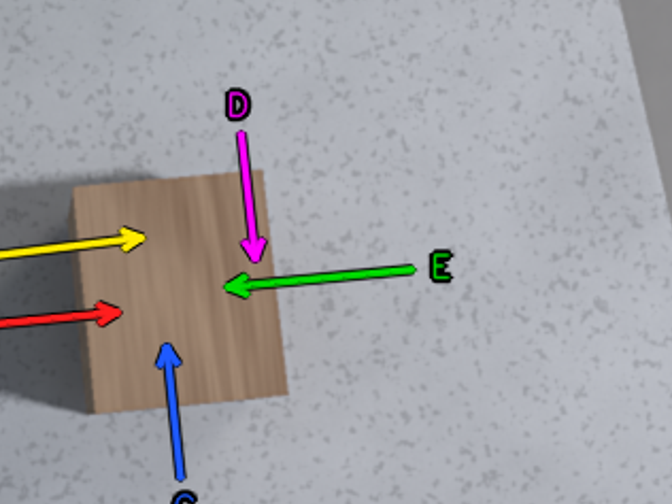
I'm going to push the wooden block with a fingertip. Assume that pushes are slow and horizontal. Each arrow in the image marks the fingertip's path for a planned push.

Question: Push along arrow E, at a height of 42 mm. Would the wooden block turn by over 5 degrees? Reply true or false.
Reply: false
